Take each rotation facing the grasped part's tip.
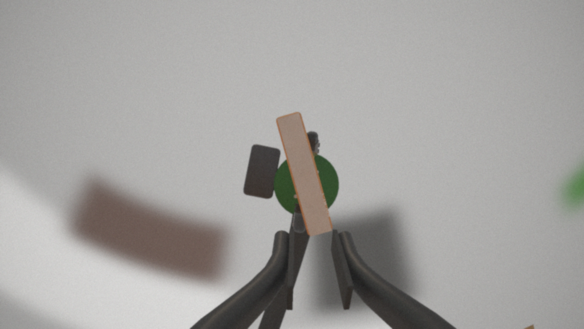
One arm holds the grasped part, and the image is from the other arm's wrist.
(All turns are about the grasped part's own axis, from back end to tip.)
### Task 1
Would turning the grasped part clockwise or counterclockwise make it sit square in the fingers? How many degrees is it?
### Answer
24 degrees clockwise
